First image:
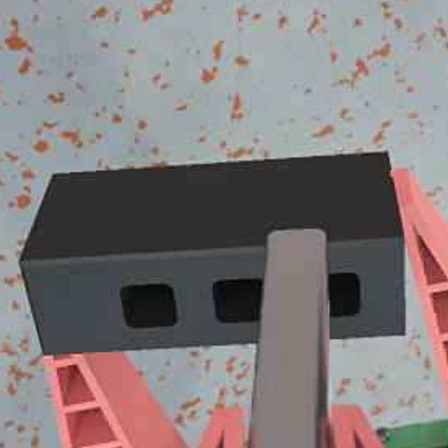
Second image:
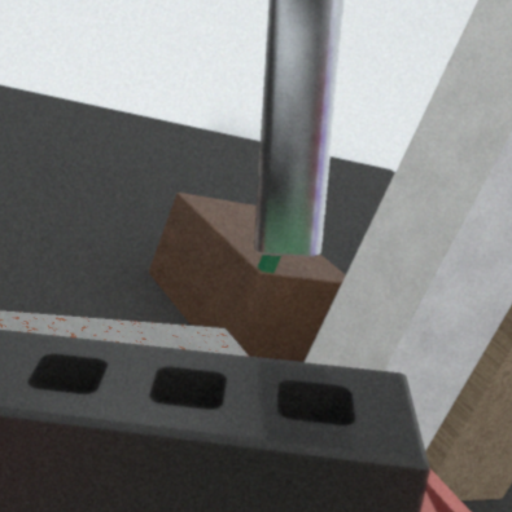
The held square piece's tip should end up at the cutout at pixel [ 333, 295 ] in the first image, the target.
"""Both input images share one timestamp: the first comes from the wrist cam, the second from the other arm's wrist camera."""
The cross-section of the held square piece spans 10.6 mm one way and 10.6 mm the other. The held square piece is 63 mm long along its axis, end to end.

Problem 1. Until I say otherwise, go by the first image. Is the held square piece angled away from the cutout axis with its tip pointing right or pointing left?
right
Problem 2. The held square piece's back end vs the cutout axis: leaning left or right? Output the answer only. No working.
left
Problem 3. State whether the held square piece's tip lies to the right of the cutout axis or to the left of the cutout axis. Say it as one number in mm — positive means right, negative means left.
-6.2
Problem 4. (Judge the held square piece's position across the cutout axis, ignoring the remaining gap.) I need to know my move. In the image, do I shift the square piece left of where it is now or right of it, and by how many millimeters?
Right of it, 6.2 mm
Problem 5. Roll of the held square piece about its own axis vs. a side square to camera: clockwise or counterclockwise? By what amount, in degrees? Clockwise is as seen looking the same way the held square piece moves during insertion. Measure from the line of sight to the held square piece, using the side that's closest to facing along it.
counterclockwise, 6°
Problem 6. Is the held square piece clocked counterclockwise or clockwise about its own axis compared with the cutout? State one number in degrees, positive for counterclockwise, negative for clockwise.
0
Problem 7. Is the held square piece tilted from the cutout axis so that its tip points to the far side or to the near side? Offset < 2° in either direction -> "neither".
far side
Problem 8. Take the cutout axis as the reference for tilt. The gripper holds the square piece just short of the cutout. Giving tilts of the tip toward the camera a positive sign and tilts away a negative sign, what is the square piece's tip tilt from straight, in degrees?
-3°
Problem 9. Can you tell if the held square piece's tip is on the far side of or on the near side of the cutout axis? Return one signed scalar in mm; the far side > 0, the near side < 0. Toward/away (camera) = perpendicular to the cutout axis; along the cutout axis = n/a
-21.5
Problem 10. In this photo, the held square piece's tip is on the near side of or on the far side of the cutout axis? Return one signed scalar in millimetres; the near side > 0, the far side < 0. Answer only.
21.5
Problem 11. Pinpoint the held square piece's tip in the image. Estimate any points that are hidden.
(298, 253)
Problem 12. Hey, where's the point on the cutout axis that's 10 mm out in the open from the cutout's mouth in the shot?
(335, 326)
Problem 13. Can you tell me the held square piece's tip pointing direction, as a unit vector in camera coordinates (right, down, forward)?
[0.06, -0.50, 0.87]
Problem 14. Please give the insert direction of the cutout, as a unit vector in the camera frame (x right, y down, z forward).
[0.02, -0.53, 0.84]
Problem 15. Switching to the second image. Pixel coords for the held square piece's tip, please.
(286, 246)
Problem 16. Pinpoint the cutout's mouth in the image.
(315, 401)
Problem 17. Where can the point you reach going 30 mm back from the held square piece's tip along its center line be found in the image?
(301, 57)
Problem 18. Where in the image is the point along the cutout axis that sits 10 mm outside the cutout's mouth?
(323, 342)
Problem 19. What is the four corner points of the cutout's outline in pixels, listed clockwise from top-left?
(278, 378), (351, 386), (356, 427), (276, 418)
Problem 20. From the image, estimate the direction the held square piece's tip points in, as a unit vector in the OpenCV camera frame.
[0.01, 0.92, 0.38]
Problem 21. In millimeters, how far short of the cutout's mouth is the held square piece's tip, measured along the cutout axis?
15.9 mm
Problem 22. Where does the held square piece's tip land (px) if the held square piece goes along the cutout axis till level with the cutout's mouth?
(277, 331)
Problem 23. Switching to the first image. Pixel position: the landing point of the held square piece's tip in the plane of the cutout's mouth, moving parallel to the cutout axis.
(296, 207)
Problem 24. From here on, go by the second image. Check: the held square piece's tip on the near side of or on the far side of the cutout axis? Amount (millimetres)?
far side, 21.1 mm
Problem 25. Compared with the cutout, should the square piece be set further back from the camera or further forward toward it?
Further forward
